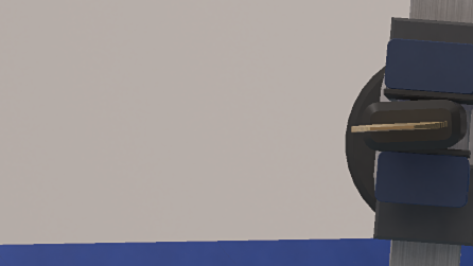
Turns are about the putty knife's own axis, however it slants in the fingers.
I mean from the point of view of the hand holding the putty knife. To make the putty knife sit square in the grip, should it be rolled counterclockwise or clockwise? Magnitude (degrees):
Counterclockwise, 7 degrees

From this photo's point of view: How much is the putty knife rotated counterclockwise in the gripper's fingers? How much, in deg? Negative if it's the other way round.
+7
